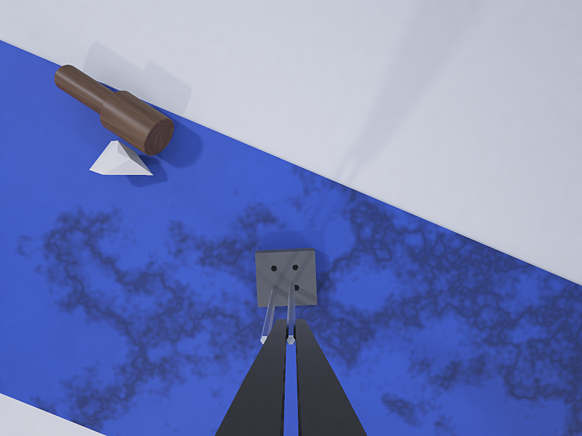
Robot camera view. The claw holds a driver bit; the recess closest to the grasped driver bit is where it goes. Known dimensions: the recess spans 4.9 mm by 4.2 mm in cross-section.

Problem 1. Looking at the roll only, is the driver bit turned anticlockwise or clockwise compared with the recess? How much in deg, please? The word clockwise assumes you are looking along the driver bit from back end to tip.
Hard to tell from this view: probably between 36° clockwise and 3° anticlockwise. A closer look or another angle would help.
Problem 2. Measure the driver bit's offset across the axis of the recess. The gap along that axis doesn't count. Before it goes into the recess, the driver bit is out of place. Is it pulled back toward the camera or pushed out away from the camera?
Pulled back
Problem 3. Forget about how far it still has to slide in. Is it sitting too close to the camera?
Yes
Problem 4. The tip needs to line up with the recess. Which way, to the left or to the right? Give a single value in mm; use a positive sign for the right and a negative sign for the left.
3.3
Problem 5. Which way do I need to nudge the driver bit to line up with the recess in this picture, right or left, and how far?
Right, 3.3 mm
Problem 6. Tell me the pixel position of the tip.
[291, 286]
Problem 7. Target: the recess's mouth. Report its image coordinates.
[296, 287]
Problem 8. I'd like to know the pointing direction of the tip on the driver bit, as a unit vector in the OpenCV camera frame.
[0.01, -0.03, 1.00]
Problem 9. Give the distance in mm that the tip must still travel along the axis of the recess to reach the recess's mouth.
Can't tell exactly at this size: roughly 0 to 4 mm. A closer look would help.
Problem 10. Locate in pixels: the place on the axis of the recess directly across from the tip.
[296, 287]
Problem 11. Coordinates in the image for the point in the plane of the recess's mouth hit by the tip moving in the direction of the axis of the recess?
[291, 286]
